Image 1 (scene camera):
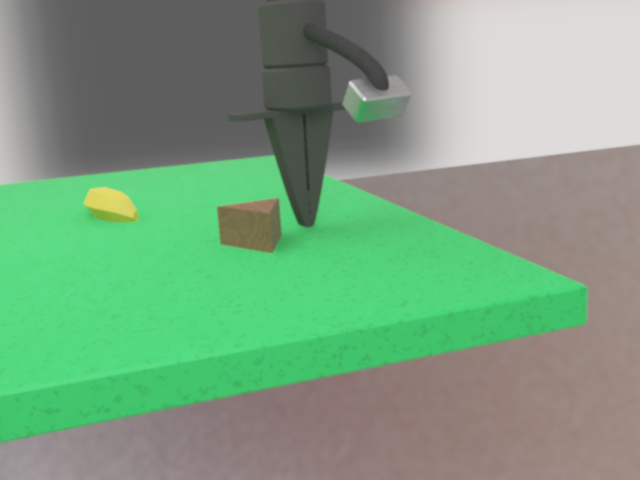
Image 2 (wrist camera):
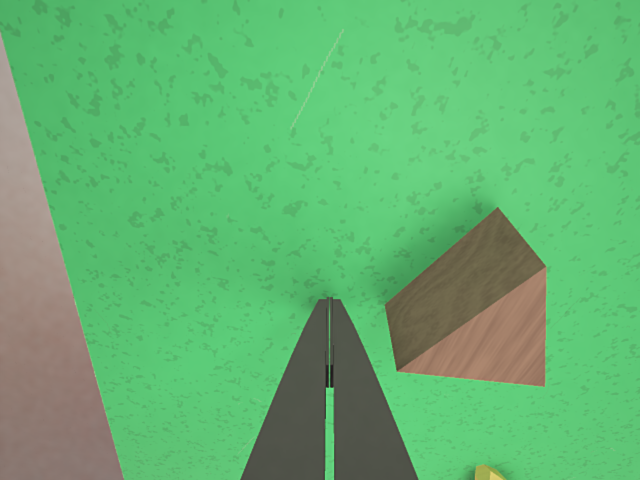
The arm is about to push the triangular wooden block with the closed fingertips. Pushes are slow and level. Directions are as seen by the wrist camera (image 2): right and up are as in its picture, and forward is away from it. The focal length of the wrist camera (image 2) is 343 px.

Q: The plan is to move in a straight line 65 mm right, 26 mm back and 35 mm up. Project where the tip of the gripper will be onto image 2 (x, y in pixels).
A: (500, 231)

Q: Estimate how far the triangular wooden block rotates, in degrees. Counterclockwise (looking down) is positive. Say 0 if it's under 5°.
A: -14

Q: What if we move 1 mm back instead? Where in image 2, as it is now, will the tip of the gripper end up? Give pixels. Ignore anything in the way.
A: (329, 308)
